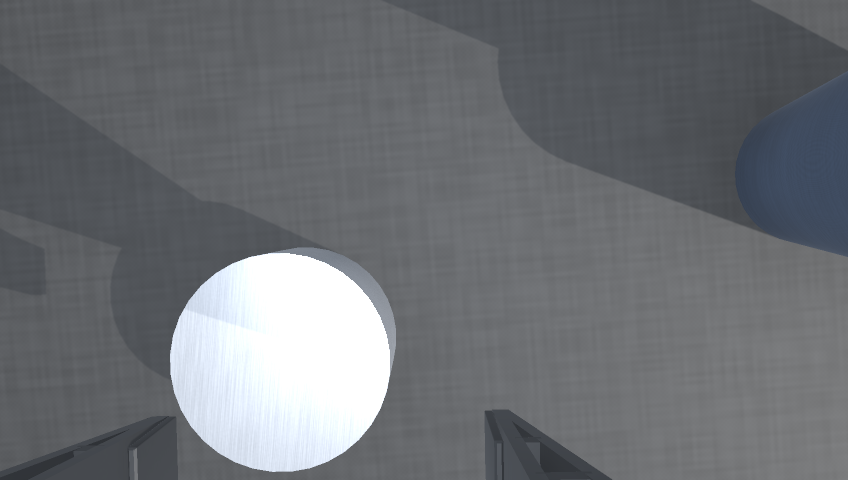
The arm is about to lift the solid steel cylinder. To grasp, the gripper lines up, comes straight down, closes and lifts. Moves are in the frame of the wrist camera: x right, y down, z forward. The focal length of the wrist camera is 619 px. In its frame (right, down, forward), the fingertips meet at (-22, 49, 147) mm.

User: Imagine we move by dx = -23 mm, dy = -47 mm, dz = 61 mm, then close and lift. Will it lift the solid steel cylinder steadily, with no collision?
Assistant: No

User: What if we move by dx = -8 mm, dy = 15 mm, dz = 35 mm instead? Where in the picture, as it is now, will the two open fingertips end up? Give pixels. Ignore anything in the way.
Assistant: (197, 459) and (445, 455)

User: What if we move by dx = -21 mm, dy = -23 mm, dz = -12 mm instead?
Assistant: (60, 362) and (394, 355)

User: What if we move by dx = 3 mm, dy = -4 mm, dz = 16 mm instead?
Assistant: (215, 414) and (491, 409)

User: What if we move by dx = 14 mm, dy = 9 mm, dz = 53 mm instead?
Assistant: (286, 422) and (512, 418)

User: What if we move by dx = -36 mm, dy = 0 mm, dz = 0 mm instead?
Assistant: (27, 449) and (334, 443)

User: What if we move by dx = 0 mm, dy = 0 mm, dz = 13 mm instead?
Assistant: (197, 432) and (479, 427)
